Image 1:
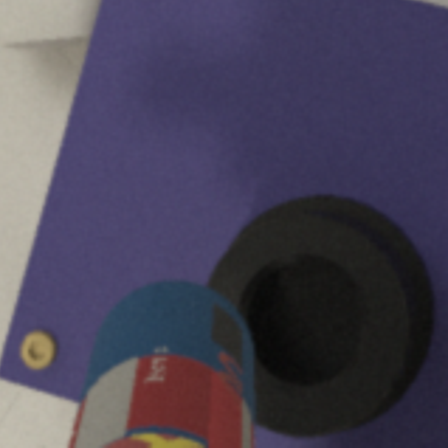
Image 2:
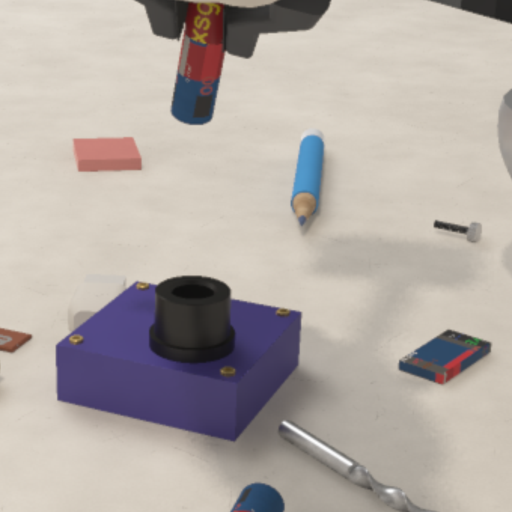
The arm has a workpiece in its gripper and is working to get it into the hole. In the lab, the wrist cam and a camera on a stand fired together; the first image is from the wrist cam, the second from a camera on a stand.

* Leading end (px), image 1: x=173, y=358
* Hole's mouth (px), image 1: x=302, y=324
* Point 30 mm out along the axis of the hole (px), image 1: x=261, y=353
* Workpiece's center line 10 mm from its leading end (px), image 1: x=167, y=407
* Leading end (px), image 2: x=191, y=114
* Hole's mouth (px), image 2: x=193, y=289
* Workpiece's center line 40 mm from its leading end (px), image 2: x=211, y=5
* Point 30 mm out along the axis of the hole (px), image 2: x=194, y=208
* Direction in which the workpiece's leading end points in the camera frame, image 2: [-0.13, 0.74, 0.66]
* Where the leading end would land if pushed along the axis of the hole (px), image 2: x=188, y=285
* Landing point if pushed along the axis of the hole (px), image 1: x=284, y=298
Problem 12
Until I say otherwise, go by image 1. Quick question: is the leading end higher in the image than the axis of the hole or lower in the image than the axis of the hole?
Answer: Higher
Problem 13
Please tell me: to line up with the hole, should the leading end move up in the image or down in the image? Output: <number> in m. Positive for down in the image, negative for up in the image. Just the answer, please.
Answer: 0.0031
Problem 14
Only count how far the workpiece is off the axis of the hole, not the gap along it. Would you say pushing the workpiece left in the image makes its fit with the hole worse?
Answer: Yes
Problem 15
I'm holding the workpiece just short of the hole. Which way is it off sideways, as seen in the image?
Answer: Left.
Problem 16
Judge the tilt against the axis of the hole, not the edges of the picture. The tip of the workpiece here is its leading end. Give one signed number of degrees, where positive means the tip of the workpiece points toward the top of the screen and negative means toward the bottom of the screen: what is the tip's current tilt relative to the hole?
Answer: 15
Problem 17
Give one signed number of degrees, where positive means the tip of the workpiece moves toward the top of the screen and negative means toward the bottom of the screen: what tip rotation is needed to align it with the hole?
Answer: -15
